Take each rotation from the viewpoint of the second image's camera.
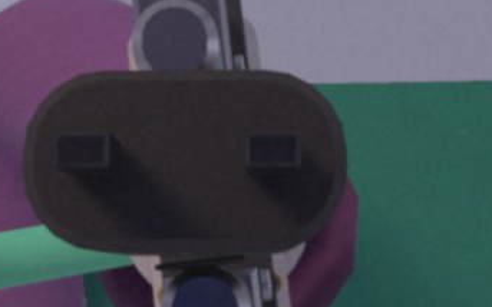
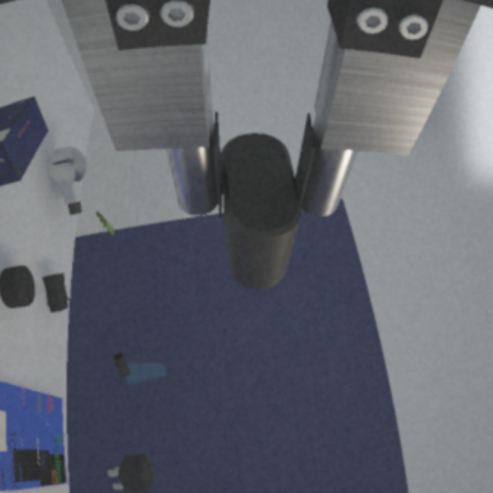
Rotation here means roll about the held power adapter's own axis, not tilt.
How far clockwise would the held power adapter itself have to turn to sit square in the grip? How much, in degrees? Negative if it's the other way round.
7

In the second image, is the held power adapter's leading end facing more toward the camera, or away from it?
Away
